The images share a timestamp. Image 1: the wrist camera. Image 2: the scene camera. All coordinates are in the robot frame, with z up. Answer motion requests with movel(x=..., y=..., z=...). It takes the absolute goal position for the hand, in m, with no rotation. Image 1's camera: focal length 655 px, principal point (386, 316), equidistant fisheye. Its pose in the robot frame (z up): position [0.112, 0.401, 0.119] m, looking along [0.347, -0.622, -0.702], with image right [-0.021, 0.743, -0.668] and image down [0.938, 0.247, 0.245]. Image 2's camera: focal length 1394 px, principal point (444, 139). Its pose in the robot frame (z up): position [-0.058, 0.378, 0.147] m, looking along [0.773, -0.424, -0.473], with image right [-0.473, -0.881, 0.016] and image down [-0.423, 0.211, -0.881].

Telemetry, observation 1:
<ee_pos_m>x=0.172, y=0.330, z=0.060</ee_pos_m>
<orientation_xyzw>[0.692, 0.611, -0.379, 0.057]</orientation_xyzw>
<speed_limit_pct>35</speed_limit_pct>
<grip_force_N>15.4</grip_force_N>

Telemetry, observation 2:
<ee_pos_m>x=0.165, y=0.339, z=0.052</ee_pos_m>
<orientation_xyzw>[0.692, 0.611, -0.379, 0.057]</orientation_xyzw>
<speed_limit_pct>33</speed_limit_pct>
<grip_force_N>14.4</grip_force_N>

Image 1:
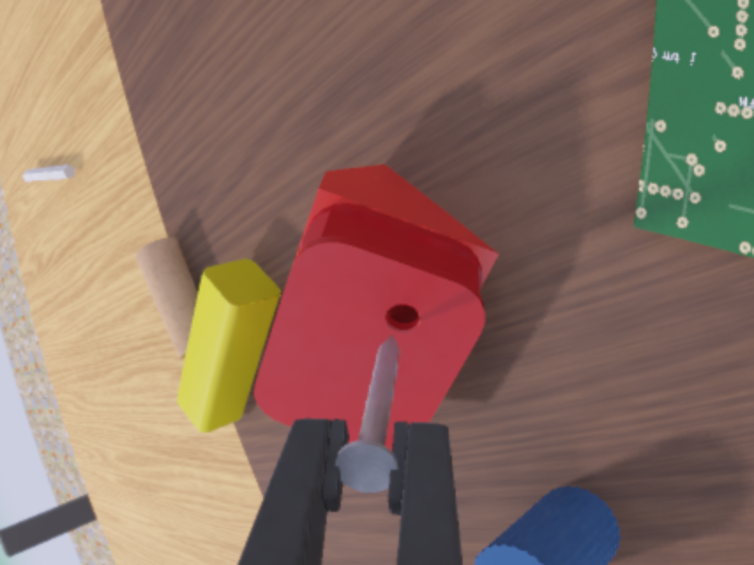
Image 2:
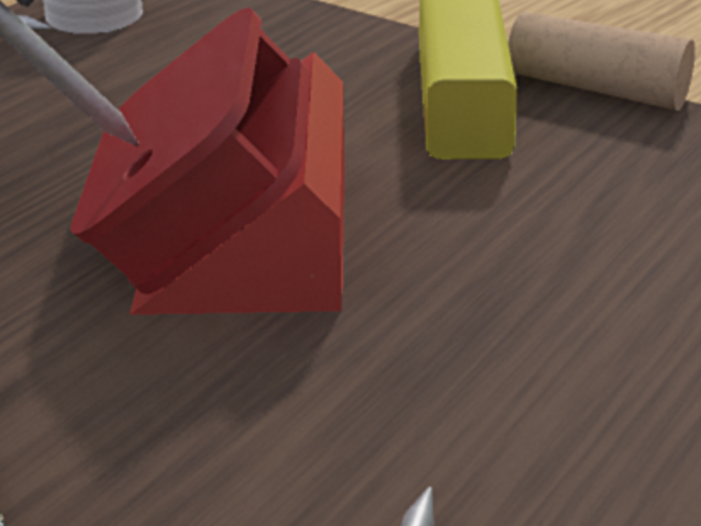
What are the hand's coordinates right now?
x=0.165, y=0.339, z=0.052
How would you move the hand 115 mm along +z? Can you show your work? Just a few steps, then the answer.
Now at x=0.165, y=0.339, z=0.052
Move by x=0.000, y=0.000, z=0.115
x: 0.165 + 0.000 = 0.165
y: 0.339 + 0.000 = 0.339
z: 0.052 + 0.115 = 0.167
Answer: movel(x=0.165, y=0.339, z=0.167)
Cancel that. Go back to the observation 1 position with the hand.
movel(x=0.172, y=0.330, z=0.060)
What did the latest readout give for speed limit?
33%
